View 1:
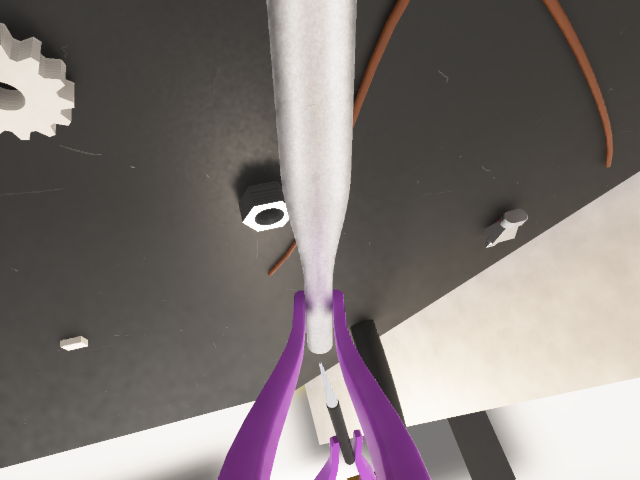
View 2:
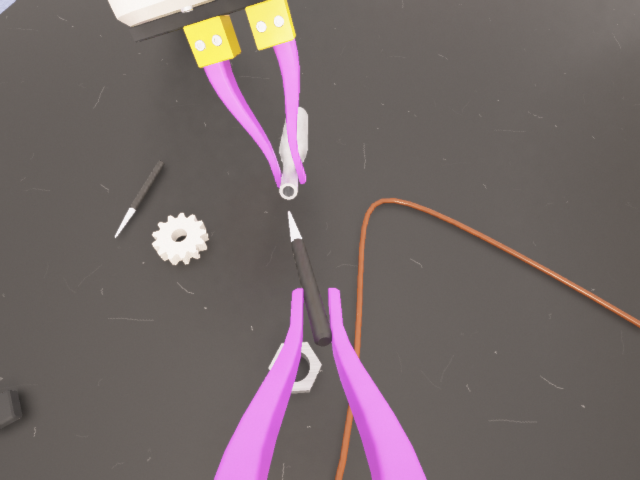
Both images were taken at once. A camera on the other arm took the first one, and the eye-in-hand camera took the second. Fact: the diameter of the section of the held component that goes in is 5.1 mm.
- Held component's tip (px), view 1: (320, 362)
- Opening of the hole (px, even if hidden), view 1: (319, 343)
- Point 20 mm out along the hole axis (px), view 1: (320, 377)
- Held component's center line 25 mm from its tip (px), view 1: (330, 397)
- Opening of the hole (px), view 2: (288, 191)
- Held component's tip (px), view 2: (288, 212)
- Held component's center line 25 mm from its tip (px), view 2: (296, 237)
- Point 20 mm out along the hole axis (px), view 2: (286, 209)
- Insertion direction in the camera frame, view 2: [-0.02, -0.55, 0.84]
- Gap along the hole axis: 0.0160 m
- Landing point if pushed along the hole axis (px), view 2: (290, 197)
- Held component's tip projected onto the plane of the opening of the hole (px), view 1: (319, 335)
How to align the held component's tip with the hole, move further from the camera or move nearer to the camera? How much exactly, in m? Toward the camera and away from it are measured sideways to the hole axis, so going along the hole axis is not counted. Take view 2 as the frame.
Nearer, 0.0037 m
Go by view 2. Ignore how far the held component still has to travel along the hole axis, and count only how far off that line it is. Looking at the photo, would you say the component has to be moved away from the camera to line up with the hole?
No
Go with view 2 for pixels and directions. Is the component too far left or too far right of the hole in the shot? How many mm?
Right, 1.5 mm
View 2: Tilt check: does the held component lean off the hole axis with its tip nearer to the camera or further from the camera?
Further
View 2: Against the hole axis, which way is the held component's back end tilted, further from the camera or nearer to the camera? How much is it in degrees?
Nearer, 2°
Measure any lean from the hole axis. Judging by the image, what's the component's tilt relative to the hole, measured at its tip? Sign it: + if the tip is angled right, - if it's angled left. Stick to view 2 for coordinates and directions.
-10°
